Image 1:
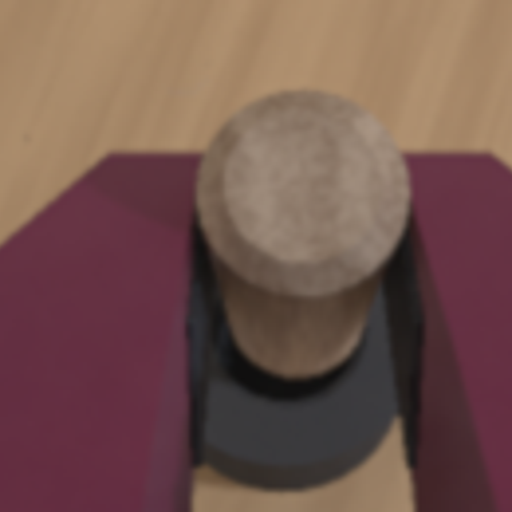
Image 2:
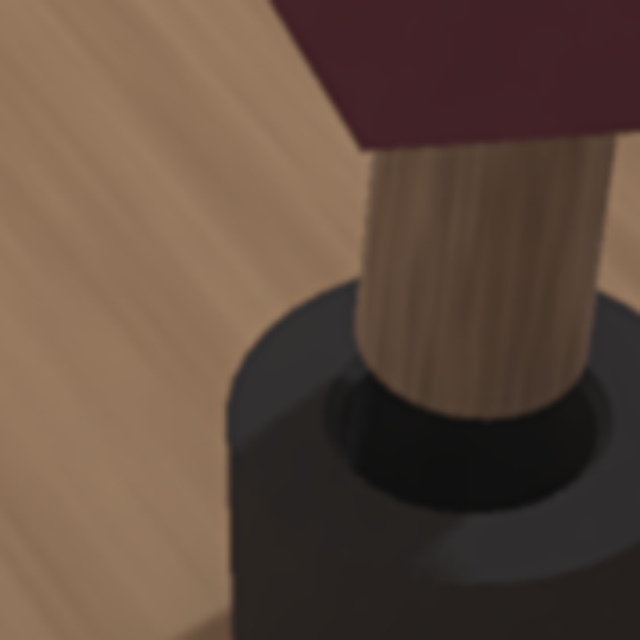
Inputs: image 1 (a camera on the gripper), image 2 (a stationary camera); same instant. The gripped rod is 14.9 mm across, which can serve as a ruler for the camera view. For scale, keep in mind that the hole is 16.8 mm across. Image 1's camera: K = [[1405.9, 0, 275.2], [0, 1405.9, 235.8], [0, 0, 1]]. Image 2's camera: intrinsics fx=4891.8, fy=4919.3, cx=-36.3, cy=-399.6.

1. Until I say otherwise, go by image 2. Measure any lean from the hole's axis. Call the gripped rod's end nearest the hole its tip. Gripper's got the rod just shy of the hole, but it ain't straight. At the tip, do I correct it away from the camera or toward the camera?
Toward
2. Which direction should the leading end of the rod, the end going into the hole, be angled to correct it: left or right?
right
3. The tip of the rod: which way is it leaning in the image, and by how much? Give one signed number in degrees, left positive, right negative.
5°
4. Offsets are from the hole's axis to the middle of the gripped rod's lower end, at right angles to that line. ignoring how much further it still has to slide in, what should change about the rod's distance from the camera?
make it closer
